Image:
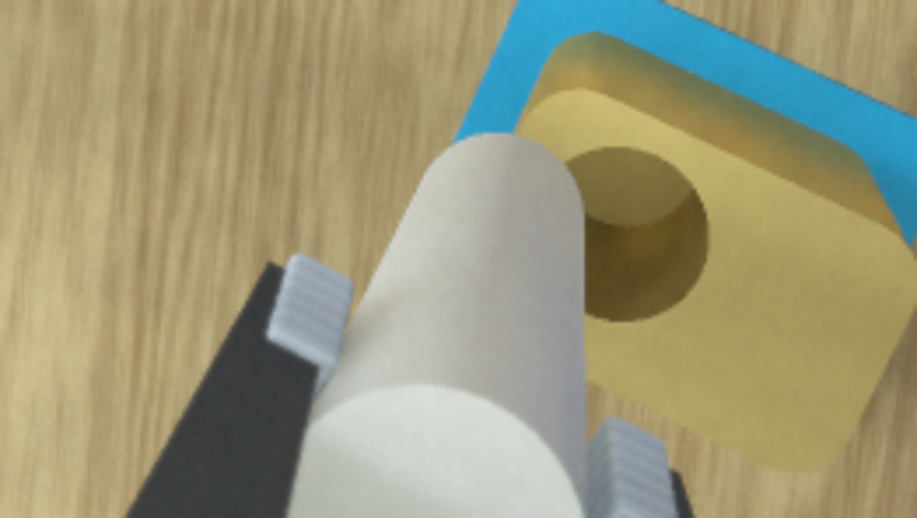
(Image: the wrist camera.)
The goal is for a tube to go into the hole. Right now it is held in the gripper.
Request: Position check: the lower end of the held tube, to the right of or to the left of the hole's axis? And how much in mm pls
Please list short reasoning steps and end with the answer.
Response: Leading end at (498, 216), hole at (619, 234)
Gap along the axis ≈ 13.8 mm
Pushed straight in, it lands at (507, 191)
Its miss has a component of 118.2 px to the left
Scale that way ≈ 6.32 px/mm
Offset = 118.2 / 6.32 = 18.7 mm
So: left, 18.7 mm

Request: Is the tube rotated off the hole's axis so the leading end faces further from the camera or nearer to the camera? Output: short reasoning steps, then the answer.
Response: Leading end at (498, 216)
50 mm back along its center line: (476, 313)
If it were straight, that would be at (455, 340)
The difference has a component of 30.3 px nearer to the camera
At about 8.17 px/mm, that's 30.3 / 8.17 = 3.7 mm
Its back end leans asin(3.7 / 50) = 4° that way, so its leading end points further from the camera
So: further

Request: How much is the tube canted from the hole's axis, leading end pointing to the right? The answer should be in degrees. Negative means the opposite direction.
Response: -2

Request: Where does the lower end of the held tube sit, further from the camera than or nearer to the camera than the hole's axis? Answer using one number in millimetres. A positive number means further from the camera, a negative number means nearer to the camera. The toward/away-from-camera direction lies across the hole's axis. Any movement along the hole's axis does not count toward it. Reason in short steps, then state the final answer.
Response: Leading end at (498, 216), hole at (619, 234)
Gap along the axis ≈ 13.8 mm
Pushed straight in, it lands at (507, 191)
Its miss has a component of 16.8 px nearer to the camera
Scale that way ≈ 6.13 px/mm
Offset = 16.8 / 6.13 = 2.7 mm
So: -2.7

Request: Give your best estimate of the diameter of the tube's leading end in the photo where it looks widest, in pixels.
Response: 154 px

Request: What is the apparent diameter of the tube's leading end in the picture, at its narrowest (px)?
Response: 150 px

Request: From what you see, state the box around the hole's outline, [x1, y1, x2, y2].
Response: [530, 146, 709, 321]

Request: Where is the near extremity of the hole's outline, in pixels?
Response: (637, 148)

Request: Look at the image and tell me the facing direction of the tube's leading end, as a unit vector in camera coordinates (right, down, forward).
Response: [0.09, 0.00, 1.00]

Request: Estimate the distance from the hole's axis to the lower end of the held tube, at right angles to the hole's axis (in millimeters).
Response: 18.9 mm

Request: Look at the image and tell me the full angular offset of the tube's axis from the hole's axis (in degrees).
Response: 5°
